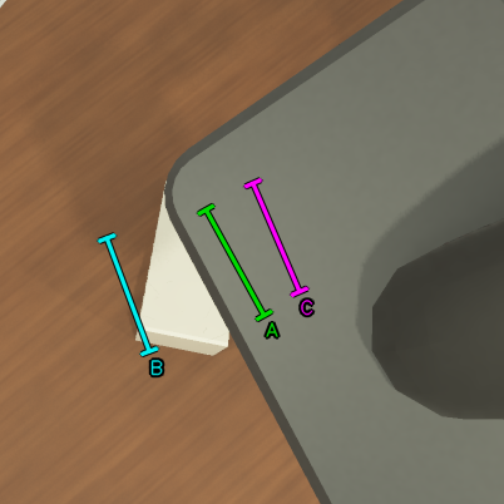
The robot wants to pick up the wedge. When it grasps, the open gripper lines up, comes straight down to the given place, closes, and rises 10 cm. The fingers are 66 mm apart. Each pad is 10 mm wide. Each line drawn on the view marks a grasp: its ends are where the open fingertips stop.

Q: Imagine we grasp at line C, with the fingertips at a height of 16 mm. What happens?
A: The fingers miss it, and close on air.
